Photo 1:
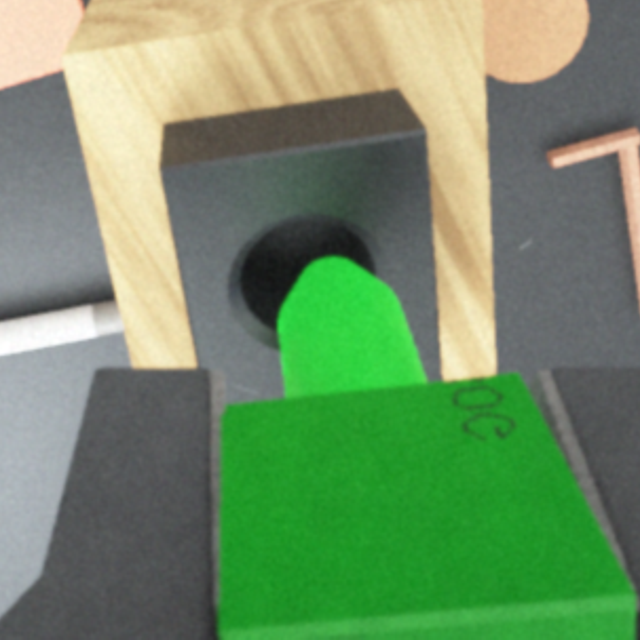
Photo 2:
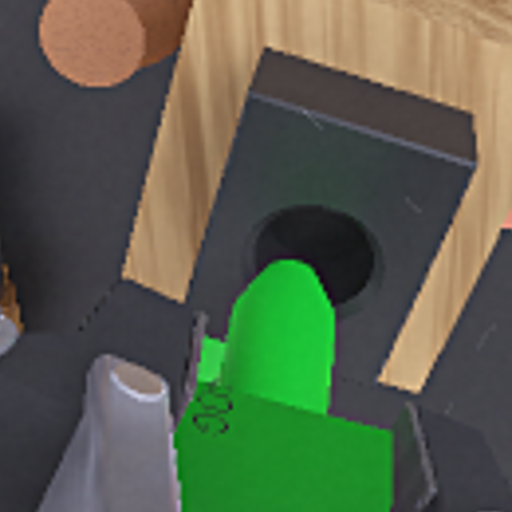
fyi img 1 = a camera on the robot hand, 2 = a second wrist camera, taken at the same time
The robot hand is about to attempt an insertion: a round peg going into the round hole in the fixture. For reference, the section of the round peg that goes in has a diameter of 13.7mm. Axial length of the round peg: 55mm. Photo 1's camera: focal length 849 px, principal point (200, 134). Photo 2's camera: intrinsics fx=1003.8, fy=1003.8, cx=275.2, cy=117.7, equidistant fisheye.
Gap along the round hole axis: 3.1 mm
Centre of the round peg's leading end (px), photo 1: (332, 286)
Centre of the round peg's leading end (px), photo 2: (289, 282)
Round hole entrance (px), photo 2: (312, 266)
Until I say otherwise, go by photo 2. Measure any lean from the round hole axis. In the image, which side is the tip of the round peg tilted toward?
Left
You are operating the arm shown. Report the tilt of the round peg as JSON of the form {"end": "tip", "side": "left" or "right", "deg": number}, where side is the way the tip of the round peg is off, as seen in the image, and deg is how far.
{"end": "tip", "side": "left", "deg": 1.6}
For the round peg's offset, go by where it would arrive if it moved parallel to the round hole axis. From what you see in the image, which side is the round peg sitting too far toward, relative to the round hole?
The left
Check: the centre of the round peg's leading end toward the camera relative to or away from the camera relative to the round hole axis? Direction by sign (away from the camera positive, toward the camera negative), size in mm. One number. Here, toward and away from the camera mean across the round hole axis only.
1.2
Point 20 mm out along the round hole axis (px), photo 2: (296, 358)
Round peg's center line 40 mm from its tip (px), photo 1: (392, 556)
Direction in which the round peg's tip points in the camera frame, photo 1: [0.03, -0.35, 0.94]
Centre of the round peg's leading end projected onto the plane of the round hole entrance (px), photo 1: (328, 272)
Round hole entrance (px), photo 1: (309, 286)
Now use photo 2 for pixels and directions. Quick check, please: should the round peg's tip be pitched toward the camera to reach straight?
No
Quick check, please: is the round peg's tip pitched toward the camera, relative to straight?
Yes
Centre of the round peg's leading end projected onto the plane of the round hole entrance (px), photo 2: (291, 270)
